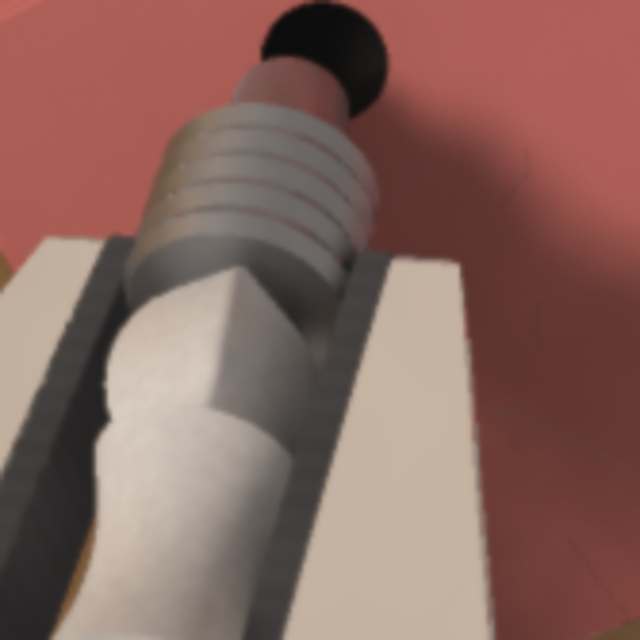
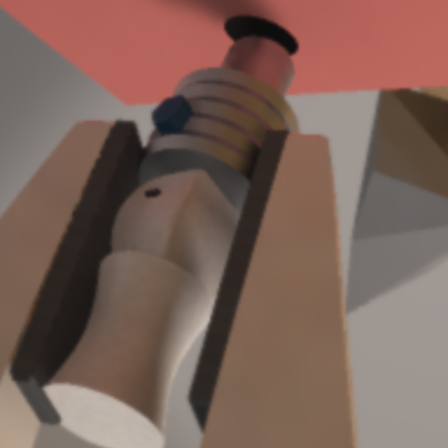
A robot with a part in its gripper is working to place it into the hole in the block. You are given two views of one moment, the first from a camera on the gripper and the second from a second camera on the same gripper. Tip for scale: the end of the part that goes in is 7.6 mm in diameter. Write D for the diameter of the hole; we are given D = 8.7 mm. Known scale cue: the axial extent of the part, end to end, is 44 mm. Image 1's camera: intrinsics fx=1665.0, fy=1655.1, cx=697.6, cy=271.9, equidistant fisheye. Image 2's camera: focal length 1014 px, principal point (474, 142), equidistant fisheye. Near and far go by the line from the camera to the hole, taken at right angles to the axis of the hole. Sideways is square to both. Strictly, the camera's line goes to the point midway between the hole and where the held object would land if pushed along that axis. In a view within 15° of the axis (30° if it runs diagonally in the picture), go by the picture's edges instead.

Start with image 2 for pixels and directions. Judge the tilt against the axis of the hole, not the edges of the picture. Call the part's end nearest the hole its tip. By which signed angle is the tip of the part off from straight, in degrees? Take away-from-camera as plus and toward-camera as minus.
+17.9°

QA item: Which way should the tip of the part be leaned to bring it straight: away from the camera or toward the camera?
The tip should be leaned 17.9° toward the camera.

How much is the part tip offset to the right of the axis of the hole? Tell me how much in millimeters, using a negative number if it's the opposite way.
1

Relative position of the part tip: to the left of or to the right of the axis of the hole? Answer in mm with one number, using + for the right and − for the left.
1

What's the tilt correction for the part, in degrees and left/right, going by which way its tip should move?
4.7° left

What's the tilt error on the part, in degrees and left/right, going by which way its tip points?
4.7° right

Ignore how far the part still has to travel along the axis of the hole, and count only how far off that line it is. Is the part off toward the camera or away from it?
toward
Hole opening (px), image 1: (324, 62)
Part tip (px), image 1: (291, 102)
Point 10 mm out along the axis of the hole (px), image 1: (300, 115)
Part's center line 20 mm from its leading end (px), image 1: (233, 325)
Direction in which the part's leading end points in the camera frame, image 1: [-0.01, -0.70, 0.72]
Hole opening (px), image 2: (261, 37)
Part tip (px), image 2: (261, 62)
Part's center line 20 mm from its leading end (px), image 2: (196, 201)
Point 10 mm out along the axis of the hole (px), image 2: (233, 116)
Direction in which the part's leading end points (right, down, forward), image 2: [0.17, -0.70, 0.69]
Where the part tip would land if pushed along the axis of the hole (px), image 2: (272, 32)
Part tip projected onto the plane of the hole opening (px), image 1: (301, 82)

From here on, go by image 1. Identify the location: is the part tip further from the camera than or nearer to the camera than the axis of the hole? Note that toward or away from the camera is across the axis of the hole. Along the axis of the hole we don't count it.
Further

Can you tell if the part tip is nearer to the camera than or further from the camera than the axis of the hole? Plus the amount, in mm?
Further, 2 mm
